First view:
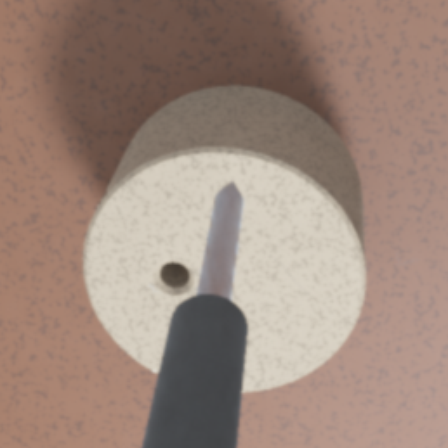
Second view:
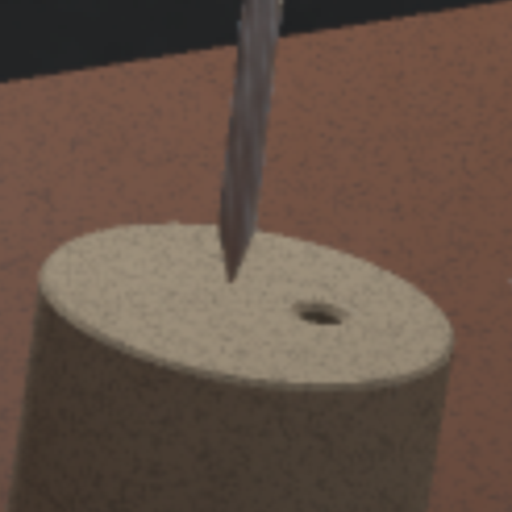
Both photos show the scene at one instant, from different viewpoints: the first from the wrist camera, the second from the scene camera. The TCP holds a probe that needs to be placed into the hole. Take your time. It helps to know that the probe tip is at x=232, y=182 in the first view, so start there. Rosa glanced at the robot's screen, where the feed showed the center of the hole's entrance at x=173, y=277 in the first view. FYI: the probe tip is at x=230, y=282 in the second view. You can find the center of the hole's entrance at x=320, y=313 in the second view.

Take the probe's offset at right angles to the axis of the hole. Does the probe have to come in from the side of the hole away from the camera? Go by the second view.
No
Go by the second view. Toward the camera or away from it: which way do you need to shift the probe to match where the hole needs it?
Away
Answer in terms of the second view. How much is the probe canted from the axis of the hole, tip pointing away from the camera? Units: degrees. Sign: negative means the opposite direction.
0
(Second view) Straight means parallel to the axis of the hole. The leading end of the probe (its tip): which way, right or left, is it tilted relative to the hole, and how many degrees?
Right, 2°
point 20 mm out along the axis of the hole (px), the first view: x=155, y=338
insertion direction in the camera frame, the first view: [0.03, -0.55, 0.83]
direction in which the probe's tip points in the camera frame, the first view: [0.00, -0.56, 0.83]
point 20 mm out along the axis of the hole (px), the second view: x=345, y=160
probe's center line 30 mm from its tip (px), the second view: x=258, y=39
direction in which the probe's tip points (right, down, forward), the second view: [-0.09, 0.97, 0.21]
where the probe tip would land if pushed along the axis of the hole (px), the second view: x=216, y=371
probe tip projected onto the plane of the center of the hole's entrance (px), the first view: x=238, y=154
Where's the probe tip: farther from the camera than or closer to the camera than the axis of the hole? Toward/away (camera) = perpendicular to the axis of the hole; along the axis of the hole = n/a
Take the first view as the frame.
closer
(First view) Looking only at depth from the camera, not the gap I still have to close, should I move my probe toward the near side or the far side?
Toward the far side.
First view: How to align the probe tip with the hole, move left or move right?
left
